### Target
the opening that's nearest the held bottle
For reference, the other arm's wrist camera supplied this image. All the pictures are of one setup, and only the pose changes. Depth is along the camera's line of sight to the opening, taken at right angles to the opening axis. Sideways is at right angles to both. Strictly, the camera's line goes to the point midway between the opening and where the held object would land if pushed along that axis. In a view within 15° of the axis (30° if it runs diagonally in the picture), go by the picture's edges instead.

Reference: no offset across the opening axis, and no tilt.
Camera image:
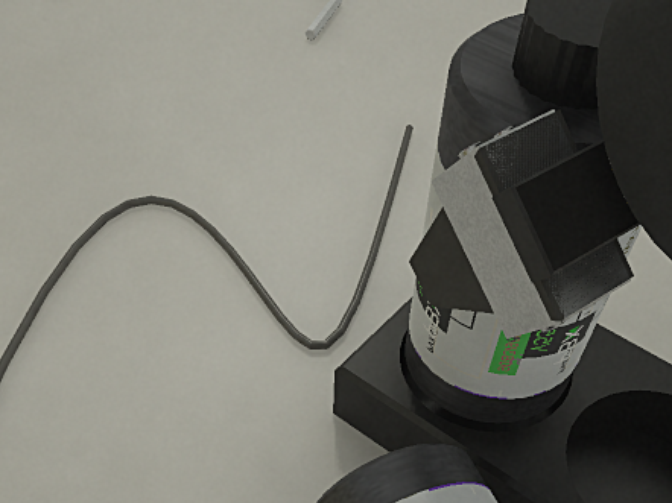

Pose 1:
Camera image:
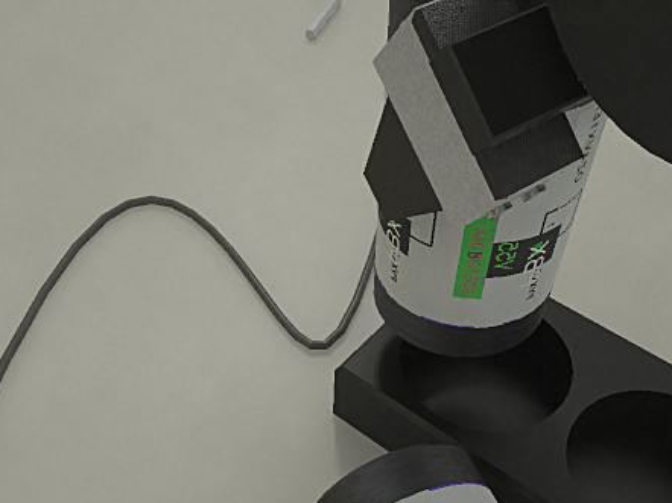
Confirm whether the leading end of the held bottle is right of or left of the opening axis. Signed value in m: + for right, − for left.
-0.0126

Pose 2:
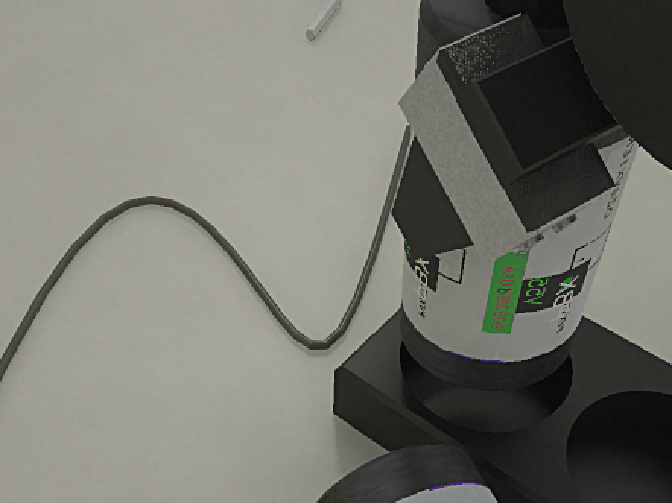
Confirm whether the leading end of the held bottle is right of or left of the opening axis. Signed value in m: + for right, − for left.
-0.0028

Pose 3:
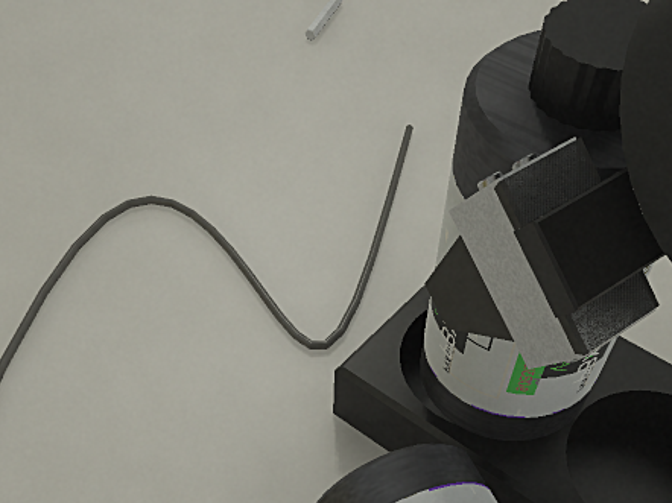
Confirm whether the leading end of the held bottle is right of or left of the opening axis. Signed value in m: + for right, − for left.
0.0060

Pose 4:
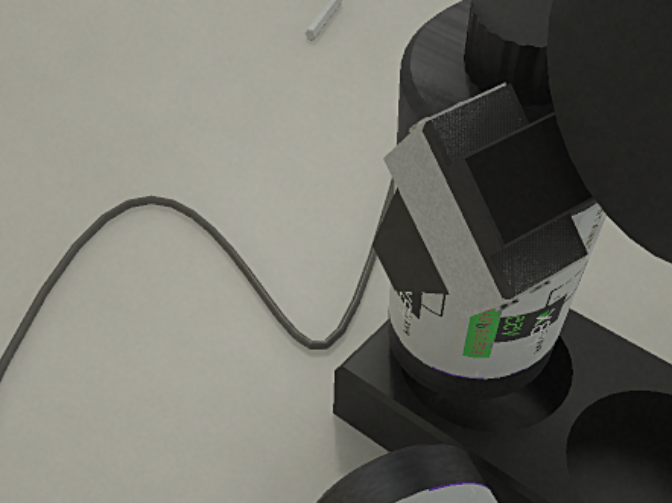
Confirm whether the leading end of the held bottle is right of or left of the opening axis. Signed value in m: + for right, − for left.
-0.0069

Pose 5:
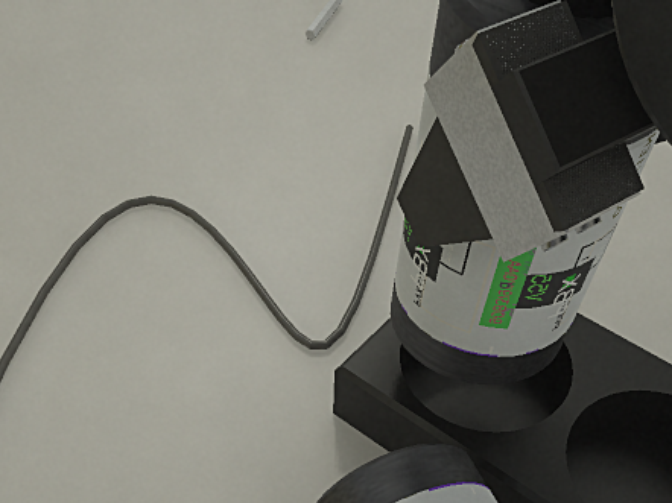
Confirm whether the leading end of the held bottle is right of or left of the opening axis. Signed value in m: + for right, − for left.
-0.0060

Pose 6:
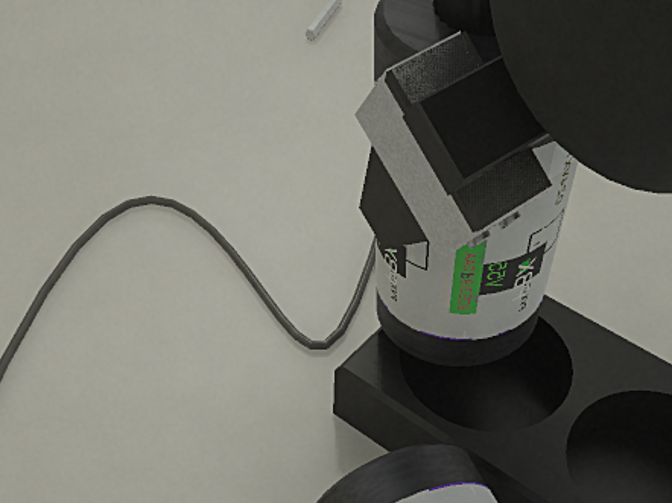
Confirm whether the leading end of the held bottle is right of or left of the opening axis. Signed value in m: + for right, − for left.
-0.0127
